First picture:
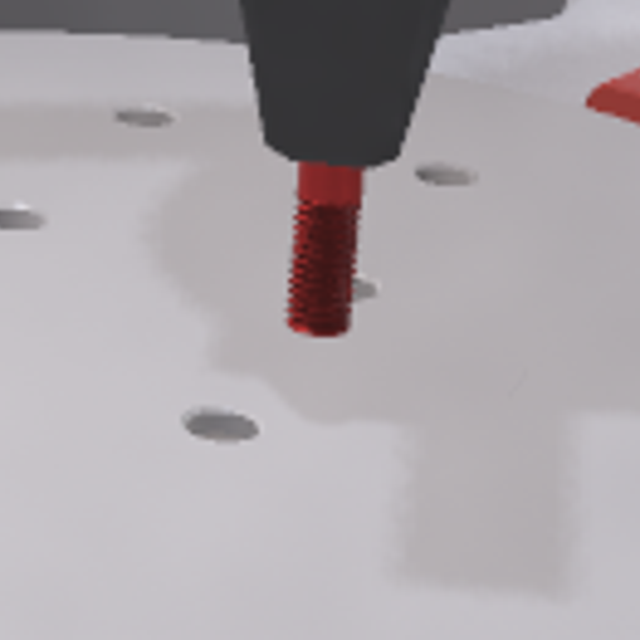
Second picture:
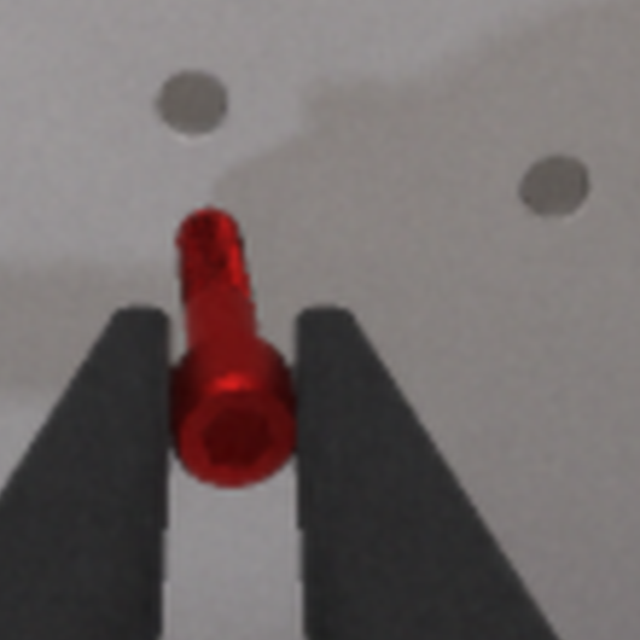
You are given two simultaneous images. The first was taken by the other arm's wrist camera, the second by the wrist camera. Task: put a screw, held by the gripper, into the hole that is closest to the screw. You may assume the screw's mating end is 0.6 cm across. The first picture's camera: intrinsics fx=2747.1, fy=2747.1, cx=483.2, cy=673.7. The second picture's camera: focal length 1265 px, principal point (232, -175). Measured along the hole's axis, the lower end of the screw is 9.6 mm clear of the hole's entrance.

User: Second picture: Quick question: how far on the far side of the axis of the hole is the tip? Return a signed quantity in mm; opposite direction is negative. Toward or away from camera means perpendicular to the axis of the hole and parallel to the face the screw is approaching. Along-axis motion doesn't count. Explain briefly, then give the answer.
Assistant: The second picture: tip at (207, 235), hole at (192, 106)
The first picture: tip at (317, 327), hole at (222, 423)
Let g be the gap along the axis, d the offset away from the second picture's camera, and s the offset to the right in the second picture
s ≈ 2.0 mm
In the second picture it looks 11.1 mm out along the axis: 0.44 g + 0.9 d - 0.02 s = 11.1
In the first picture it looks 9.1 mm out along the axis: 0.9 g - 0.06 d + 0.43 s = 9.1
Solving: g = 9.7 mm, d = 7.7 mm
So: 7.7
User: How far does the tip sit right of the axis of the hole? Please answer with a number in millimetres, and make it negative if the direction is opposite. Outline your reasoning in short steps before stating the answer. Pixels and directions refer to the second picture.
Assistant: Tip at (207, 235), hole at (192, 106)
Gap along the axis ≈ 9.6 mm
Pushed straight in, it lands at (209, 181)
Its miss has a component of 21.2 px right
Scale that way ≈ 10.38 px/mm
Offset = 21.2 / 10.38 = 2.0 mm
So: 2.0
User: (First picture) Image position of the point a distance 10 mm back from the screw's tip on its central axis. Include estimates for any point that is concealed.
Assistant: (327, 219)
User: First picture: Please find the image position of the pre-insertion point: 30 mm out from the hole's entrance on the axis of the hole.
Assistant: (241, 105)
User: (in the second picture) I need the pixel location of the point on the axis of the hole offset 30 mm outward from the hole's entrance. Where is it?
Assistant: (179, 290)
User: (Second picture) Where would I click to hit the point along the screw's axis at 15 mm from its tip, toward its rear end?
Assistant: (223, 340)
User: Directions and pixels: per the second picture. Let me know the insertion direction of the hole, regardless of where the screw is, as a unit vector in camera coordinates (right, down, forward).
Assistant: [0.00, -0.23, 0.97]
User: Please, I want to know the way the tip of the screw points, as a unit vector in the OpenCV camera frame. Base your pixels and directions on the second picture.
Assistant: [-0.10, -0.23, 0.97]
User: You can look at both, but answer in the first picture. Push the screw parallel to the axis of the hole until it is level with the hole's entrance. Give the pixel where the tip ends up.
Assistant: (310, 424)
